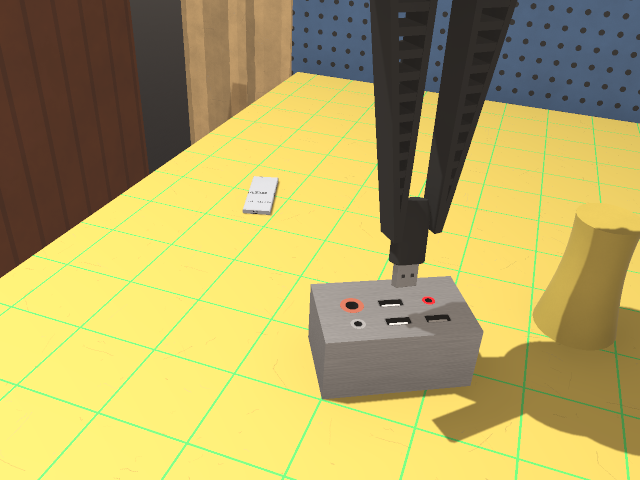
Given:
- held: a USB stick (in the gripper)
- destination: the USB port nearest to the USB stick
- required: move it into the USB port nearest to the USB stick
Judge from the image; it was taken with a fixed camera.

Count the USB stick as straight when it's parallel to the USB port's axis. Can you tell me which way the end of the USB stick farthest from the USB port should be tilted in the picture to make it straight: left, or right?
Right
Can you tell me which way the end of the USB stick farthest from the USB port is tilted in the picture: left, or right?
Left
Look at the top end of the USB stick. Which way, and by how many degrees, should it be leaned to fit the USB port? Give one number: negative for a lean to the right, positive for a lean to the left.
-2°
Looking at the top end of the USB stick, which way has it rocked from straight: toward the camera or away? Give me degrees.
Away from the camera, 16°
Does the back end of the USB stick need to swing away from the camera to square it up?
No
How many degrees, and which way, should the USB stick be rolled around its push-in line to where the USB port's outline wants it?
17° clockwise.
